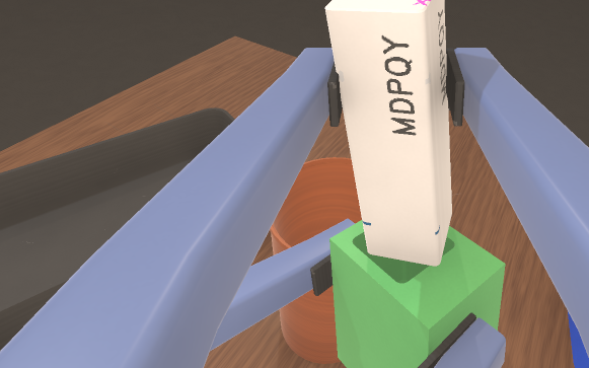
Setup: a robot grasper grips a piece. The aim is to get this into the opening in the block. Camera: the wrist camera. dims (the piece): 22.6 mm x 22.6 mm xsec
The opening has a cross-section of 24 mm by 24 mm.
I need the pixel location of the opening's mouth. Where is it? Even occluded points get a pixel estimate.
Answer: x=403, y=242
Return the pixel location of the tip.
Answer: x=411, y=231
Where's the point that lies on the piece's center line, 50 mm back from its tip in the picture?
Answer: x=397, y=99
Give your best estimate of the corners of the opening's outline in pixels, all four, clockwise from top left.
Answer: x=349, y=240, x=404, y=207, x=458, y=244, x=401, y=286
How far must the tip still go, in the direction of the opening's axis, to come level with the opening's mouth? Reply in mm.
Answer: 2.2 mm
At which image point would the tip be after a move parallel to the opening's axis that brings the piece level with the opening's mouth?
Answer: x=411, y=236
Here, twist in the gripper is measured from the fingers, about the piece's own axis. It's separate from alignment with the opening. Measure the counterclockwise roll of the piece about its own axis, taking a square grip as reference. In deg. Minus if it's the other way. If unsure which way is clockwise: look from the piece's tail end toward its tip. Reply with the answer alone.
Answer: -16
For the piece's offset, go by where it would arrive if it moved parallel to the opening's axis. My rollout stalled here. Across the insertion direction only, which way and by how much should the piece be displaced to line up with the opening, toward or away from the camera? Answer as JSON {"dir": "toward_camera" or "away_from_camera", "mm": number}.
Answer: {"dir": "toward_camera", "mm": 2.6}
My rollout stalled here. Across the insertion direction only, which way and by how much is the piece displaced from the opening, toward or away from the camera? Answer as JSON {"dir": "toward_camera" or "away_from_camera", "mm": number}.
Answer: {"dir": "away_from_camera", "mm": 2.6}
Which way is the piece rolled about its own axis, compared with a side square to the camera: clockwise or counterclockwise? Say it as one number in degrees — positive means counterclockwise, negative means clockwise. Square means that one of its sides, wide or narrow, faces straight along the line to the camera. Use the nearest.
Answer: -19
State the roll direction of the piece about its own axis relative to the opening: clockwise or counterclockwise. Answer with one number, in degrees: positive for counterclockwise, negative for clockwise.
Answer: 31
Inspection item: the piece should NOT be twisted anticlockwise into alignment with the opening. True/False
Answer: True
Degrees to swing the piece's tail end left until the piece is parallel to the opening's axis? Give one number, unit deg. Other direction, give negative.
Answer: -5
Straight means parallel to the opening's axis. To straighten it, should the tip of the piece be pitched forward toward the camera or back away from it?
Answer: The tip should be pitched forward toward the camera.
